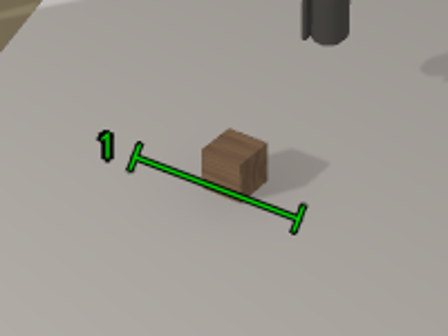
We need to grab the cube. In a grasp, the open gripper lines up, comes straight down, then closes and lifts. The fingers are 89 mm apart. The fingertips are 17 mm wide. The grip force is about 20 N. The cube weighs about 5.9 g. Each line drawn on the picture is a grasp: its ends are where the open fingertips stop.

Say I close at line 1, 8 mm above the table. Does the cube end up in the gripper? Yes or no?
Yes
